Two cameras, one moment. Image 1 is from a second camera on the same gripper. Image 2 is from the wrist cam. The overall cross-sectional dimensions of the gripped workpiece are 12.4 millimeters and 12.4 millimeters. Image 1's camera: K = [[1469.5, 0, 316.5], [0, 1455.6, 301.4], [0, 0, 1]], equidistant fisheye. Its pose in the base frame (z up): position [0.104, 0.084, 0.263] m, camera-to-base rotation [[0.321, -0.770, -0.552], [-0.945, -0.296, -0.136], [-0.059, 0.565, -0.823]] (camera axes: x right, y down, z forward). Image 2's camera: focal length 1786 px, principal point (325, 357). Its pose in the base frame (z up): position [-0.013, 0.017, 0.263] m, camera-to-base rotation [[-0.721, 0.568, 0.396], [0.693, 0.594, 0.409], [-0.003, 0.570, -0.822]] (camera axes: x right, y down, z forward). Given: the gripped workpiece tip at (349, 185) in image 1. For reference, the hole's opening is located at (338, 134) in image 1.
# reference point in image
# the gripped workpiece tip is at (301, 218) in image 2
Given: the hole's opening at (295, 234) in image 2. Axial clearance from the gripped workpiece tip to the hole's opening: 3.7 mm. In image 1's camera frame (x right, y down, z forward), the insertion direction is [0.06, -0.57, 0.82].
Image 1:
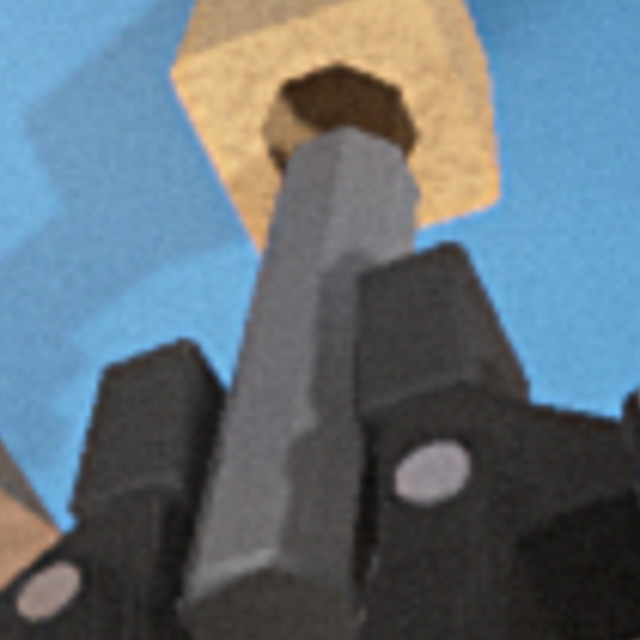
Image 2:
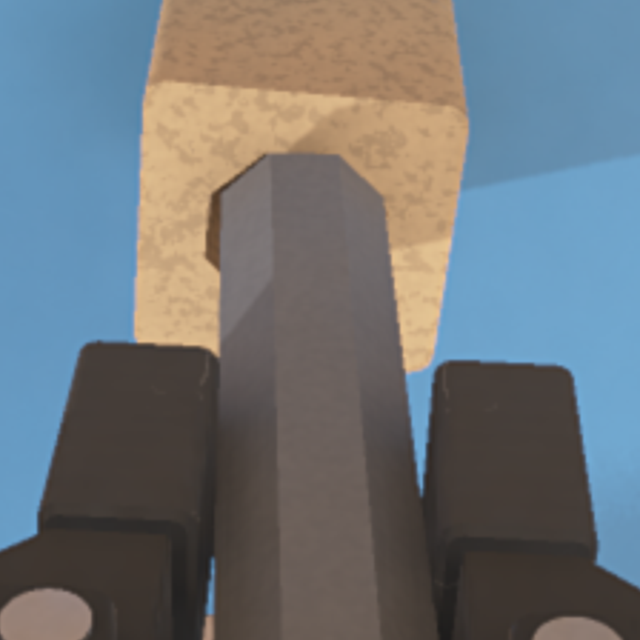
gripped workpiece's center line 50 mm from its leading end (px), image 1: (287, 557)
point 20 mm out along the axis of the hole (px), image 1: (327, 244)
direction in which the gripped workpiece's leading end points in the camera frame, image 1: [0.10, -0.57, 0.82]
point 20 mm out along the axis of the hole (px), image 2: (290, 378)
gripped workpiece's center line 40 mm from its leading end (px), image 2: (318, 566)
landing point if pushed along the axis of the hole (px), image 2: (301, 195)
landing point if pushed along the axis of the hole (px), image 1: (350, 166)
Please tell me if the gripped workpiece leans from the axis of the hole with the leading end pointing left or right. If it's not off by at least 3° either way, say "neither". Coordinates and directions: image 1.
neither
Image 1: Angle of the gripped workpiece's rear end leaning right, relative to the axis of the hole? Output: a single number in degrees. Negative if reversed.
-2
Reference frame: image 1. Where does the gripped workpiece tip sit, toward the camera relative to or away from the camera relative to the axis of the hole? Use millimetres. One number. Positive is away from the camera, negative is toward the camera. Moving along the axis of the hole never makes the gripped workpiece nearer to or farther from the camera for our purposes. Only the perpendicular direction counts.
3
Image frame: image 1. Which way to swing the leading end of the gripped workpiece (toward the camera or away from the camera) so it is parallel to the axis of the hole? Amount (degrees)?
away, 1°
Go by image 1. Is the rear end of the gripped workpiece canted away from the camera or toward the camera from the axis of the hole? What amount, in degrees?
away, 1°
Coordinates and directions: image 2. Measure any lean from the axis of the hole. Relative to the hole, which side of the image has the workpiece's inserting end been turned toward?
Left
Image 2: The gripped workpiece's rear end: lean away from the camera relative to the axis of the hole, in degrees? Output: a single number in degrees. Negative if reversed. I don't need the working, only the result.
1
